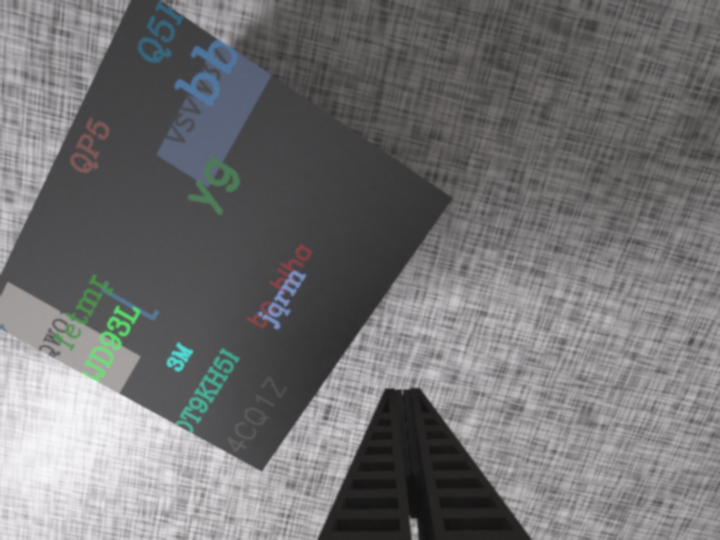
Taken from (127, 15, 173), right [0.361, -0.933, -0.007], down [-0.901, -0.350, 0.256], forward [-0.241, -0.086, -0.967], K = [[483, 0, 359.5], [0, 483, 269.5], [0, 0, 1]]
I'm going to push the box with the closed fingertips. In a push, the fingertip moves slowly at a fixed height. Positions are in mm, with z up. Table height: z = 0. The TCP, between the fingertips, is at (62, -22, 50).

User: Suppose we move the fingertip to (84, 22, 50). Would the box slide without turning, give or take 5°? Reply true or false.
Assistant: true

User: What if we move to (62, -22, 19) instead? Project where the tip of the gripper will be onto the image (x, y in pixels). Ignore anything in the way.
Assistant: (394, 361)

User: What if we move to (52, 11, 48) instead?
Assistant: (278, 399)

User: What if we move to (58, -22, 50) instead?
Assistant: (396, 421)

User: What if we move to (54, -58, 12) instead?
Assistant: (474, 403)

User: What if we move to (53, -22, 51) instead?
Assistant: (389, 440)

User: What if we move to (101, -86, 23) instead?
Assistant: (618, 333)
